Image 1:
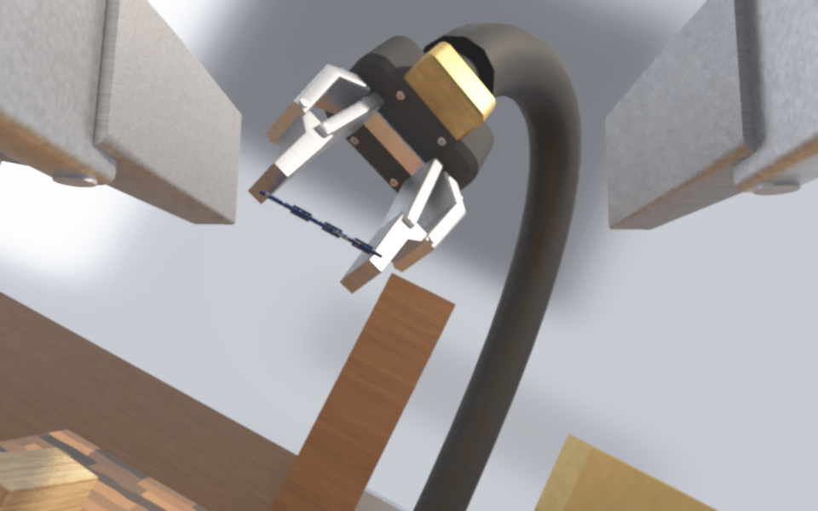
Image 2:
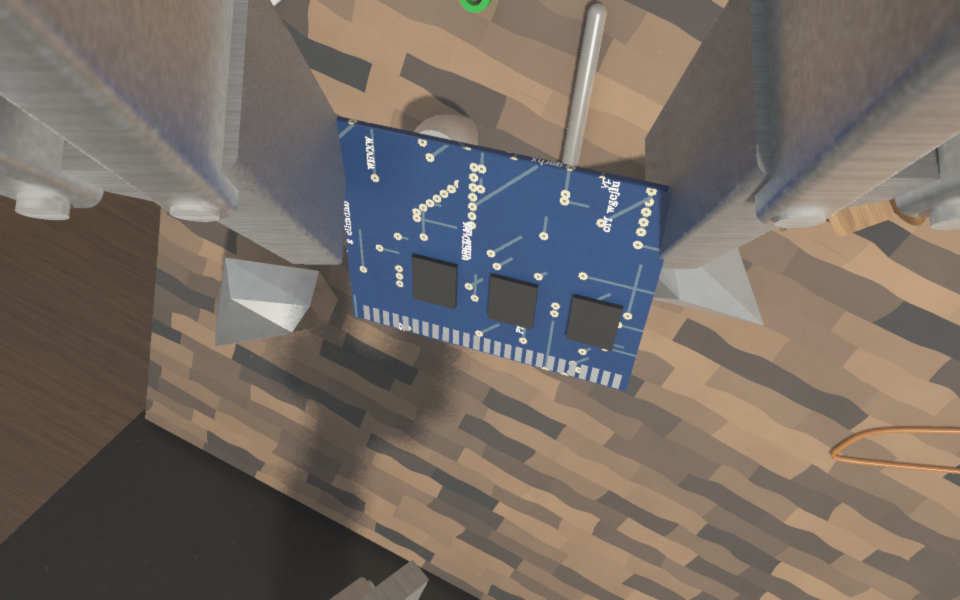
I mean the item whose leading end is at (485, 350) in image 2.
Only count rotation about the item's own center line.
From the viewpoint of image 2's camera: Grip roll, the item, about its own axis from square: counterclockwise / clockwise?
Clockwise
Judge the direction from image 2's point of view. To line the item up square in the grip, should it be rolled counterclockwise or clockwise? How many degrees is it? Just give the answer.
Counterclockwise, 17°
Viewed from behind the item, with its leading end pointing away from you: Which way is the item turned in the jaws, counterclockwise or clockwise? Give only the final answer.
Clockwise
